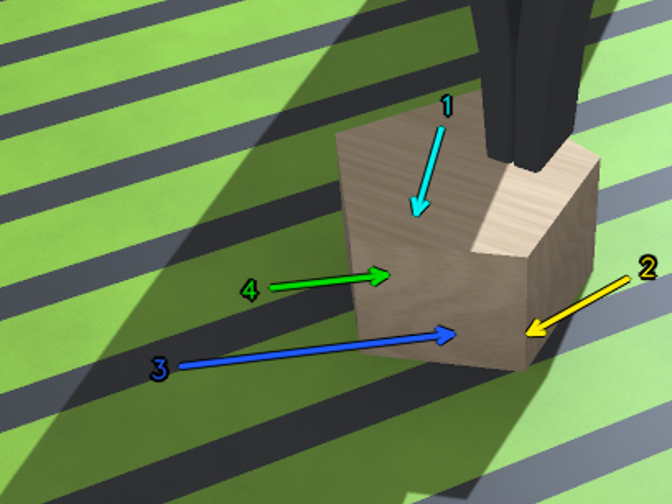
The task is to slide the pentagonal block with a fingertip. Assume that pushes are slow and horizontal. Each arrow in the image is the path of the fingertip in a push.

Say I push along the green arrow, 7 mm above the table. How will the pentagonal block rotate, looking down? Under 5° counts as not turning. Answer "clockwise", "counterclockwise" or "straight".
straight
